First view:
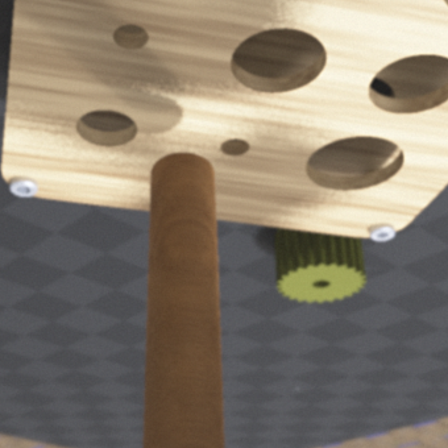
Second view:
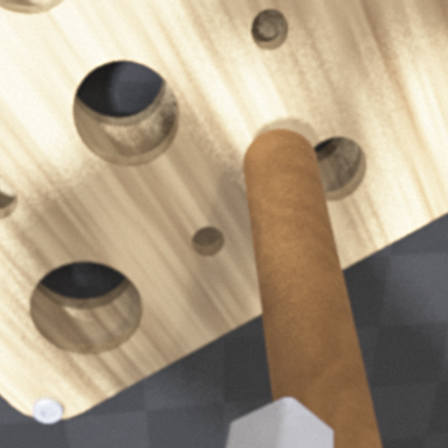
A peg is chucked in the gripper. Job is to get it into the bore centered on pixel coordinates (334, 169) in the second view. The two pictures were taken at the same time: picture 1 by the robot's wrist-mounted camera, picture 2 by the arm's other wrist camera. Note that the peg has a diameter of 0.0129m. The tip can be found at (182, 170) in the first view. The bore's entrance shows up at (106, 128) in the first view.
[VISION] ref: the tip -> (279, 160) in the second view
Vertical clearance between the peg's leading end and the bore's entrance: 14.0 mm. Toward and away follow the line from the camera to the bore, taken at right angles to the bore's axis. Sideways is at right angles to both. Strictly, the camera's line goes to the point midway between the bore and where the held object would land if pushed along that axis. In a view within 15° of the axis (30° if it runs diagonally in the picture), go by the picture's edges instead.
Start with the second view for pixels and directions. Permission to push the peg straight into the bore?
Not yet. Swing the peg's rear end 8.9° right, pivoting on its tip. Move the peg 8 mm right and 15 mm farther from the camera. Then slide it straight in.
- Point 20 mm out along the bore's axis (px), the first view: (102, 208)
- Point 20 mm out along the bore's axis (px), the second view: (363, 220)
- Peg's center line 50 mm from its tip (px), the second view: (314, 356)
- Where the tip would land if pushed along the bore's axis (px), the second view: (262, 126)
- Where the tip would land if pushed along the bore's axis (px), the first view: (182, 114)

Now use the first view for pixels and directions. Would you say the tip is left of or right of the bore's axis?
Right

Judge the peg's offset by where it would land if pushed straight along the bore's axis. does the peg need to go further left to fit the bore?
yes

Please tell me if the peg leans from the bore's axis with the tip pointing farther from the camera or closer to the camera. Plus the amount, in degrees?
Farther, 9.1°

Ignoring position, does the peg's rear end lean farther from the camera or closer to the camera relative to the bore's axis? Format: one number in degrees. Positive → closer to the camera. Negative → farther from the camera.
9.1
